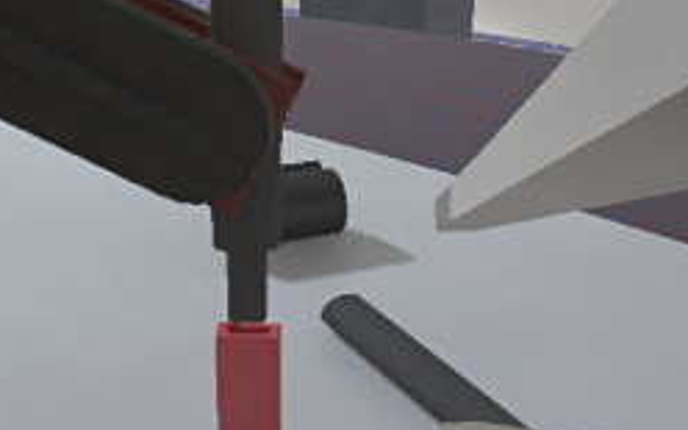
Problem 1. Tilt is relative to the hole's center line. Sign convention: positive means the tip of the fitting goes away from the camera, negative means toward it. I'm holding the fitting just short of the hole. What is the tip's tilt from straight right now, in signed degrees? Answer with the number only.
-3
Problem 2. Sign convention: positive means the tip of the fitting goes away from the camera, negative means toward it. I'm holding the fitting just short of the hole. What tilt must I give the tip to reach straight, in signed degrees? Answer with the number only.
3
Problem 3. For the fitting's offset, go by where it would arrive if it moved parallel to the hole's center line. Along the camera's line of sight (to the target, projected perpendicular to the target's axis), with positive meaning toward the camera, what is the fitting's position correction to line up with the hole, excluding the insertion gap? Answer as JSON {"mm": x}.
{"mm": -1}
